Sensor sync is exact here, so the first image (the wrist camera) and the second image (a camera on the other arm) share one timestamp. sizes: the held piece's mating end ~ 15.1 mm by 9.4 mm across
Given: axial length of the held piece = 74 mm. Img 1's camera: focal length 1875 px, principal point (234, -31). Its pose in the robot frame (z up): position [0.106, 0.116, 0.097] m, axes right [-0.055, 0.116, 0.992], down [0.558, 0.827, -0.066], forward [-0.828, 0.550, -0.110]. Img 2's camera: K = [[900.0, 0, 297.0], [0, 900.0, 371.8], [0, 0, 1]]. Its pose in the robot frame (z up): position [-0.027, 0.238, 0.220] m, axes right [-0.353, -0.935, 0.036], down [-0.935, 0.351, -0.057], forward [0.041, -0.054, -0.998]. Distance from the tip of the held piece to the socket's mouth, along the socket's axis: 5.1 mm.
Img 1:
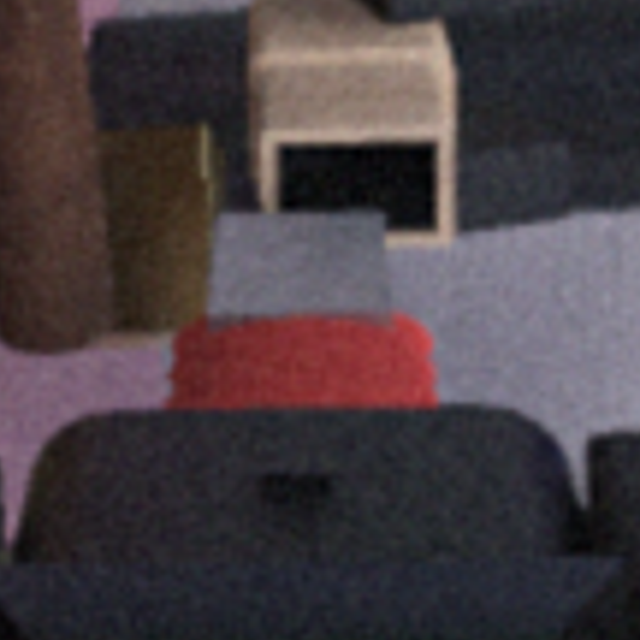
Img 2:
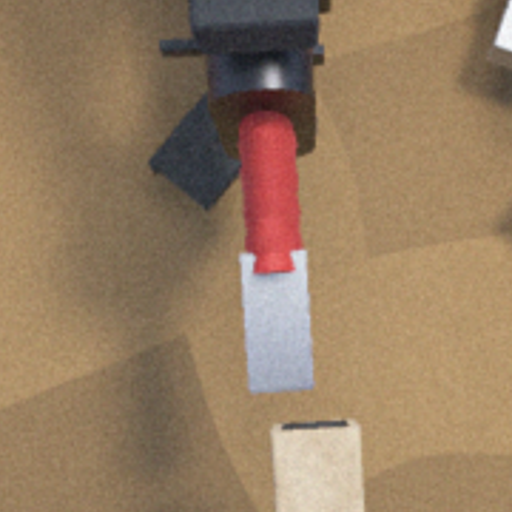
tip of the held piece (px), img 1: (302, 256)
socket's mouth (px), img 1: (357, 188)
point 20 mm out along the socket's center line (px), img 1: (367, 282)
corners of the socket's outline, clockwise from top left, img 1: (274, 143), (438, 138), (439, 233), (277, 237)
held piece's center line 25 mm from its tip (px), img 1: (301, 393)
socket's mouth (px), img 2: (314, 425)
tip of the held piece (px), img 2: (283, 390)
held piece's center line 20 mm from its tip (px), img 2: (275, 260)
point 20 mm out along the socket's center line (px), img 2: (307, 289)
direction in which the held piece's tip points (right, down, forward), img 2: [0.06, 1.00, -0.01]
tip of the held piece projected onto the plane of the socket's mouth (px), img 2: (285, 424)
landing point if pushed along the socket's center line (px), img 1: (301, 233)
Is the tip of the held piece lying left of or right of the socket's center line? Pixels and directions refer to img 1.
left
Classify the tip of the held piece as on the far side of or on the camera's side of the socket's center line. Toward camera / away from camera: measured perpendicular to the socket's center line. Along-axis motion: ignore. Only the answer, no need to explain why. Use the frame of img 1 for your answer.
far side
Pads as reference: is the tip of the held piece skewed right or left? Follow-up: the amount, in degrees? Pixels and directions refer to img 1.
2° right
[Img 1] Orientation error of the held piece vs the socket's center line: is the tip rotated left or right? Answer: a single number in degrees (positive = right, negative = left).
1
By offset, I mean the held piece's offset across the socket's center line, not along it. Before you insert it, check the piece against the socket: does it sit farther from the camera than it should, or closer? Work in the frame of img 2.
Farther
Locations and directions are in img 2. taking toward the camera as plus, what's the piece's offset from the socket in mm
-5 mm
